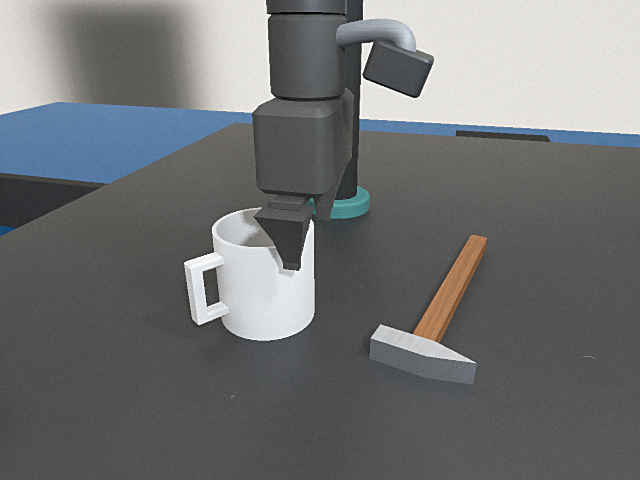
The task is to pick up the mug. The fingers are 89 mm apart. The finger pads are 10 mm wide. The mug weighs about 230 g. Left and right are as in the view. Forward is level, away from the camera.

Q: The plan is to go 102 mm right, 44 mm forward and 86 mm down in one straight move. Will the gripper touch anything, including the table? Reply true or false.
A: true
